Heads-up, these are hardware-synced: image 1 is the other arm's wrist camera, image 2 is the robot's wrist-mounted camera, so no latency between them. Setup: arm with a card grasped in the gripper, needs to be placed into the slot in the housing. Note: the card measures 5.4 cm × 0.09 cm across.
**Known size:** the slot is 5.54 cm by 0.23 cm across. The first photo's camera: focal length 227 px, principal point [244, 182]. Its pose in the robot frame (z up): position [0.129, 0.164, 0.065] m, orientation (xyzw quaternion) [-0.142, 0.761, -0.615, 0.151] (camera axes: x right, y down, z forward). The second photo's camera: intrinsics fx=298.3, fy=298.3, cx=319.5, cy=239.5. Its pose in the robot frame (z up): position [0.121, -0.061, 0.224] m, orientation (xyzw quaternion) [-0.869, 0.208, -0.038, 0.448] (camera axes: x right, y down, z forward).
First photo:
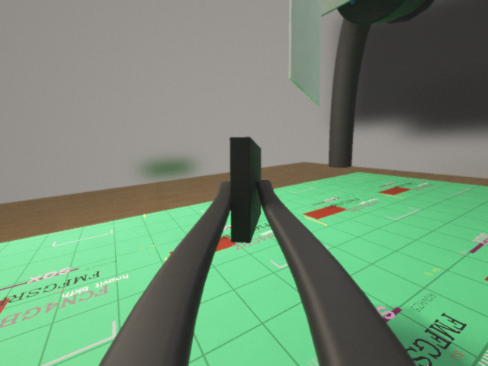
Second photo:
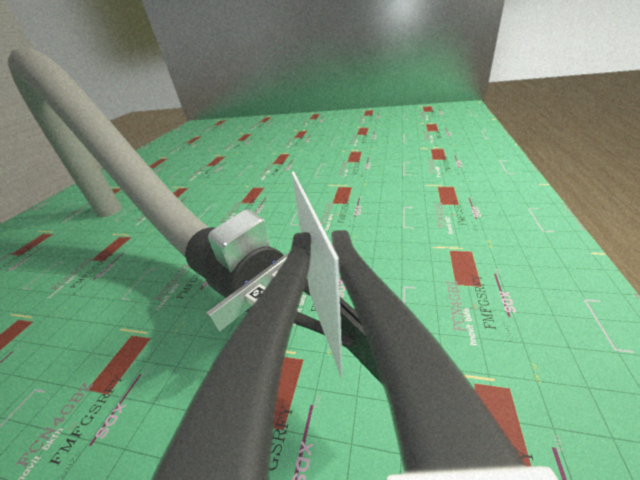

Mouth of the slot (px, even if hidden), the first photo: [249, 144]
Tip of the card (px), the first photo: [307, 95]
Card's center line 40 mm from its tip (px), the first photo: [308, 12]
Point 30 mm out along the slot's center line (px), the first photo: [248, 86]
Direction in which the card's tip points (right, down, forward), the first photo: [0.01, 1.00, 0.09]
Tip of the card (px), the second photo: [324, 331]
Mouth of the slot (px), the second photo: [359, 321]
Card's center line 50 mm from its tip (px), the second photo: [317, 272]
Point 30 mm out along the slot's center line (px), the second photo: [361, 294]
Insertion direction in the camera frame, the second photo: [0.06, 0.72, 0.69]
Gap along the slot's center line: 24.5 mm
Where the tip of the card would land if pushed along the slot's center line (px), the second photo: [326, 351]
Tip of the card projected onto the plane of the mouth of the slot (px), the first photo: [306, 143]

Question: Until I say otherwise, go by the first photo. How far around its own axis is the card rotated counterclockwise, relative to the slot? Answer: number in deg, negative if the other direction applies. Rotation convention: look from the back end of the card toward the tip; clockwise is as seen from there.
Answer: -22

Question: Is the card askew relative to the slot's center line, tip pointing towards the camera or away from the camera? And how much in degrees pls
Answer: Away, 1°

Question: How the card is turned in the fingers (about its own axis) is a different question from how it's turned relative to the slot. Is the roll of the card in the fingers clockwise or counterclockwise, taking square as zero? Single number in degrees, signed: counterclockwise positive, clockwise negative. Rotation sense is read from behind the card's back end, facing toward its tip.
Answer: 16
